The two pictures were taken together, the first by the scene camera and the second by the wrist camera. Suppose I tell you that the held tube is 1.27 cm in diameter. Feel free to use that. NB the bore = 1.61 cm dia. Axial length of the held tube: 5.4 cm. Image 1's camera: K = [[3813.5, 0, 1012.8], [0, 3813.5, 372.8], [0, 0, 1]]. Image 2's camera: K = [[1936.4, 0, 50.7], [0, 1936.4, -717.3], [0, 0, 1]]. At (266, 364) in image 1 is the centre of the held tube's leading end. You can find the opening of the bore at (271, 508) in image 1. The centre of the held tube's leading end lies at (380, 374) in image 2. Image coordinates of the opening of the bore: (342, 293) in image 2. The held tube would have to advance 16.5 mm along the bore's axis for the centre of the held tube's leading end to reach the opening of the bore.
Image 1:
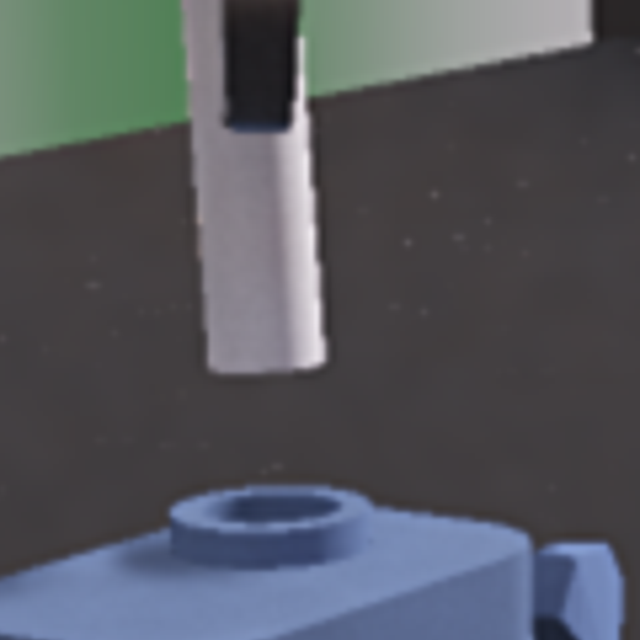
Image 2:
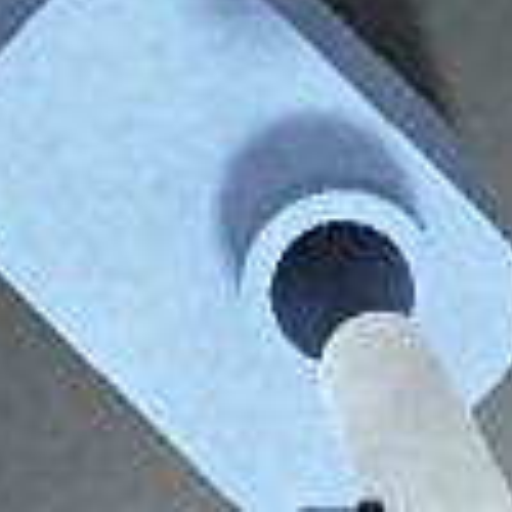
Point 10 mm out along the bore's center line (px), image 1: (268, 422)
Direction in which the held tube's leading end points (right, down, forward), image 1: [0.04, 0.99, 0.14]
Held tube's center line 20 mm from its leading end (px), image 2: (429, 484)
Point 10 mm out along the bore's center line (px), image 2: (356, 340)
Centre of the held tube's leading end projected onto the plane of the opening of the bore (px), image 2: (354, 294)
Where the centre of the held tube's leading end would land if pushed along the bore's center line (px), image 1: (271, 505)
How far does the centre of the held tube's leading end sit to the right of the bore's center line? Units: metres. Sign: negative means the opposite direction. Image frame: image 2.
+0.0013
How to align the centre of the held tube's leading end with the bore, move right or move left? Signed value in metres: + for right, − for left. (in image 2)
-0.0013
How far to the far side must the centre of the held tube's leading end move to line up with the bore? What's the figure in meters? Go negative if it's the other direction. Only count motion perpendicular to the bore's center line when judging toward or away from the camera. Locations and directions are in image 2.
-0.0005
